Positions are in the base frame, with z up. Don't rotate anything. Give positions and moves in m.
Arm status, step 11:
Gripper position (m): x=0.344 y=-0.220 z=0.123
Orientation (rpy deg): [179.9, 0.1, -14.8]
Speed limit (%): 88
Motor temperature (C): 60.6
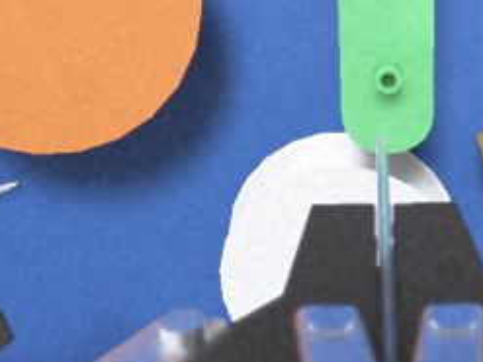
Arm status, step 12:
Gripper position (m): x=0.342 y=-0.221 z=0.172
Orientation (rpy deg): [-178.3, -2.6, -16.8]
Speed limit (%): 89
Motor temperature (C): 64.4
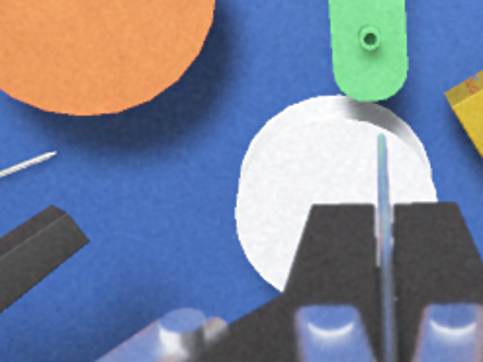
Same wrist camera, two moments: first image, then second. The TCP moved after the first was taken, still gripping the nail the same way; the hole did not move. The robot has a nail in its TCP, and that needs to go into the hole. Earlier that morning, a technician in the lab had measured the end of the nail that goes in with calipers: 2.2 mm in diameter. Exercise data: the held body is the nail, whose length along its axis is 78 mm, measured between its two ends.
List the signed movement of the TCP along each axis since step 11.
x=-0.002 y=-0.001 z=0.049
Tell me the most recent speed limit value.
89%
